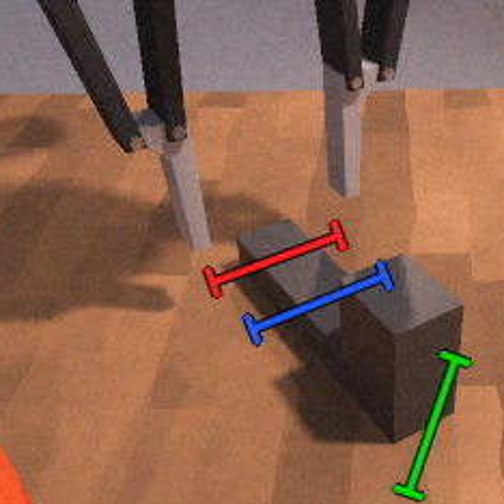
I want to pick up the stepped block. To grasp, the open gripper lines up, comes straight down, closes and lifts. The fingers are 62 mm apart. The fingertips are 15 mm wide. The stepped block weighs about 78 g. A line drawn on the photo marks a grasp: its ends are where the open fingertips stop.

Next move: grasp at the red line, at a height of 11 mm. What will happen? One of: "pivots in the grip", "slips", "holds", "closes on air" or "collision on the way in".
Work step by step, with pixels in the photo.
Open fingertips: (212, 282) and (338, 235)
Way in: clear.
The fingers overlap it by 7 mm from their tips.
Width at the pads: 26 mm
Once gripped, the pads press on it head-on.
Weight: about 78 g
Center of mass: (354, 320), 61 mm horizontally from the middle of where it's gripped
The pads can hold that.
Answer: holds
